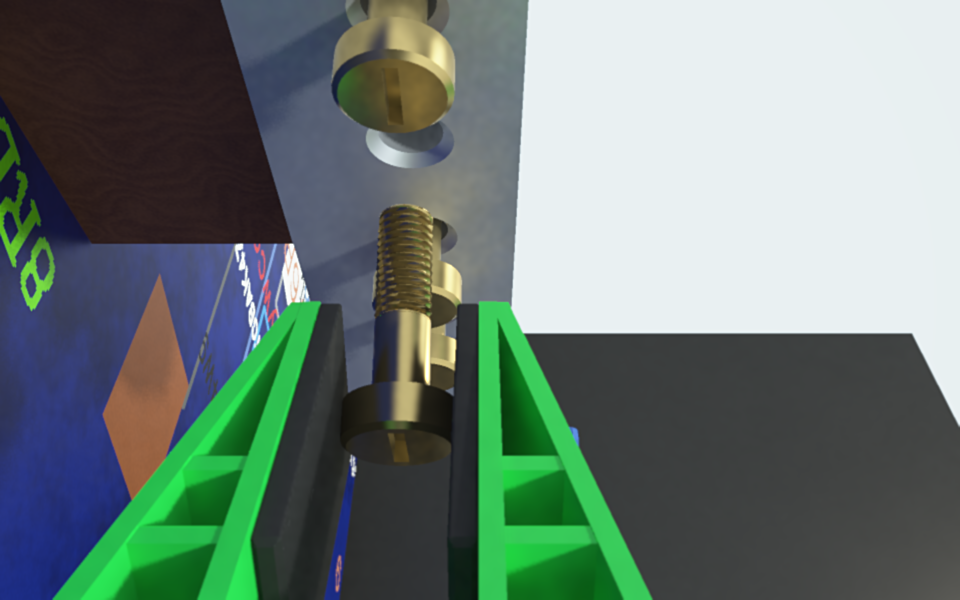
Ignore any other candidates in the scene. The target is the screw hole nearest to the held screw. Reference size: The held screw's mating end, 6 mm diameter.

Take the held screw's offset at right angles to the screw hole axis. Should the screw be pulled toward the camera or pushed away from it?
pushed
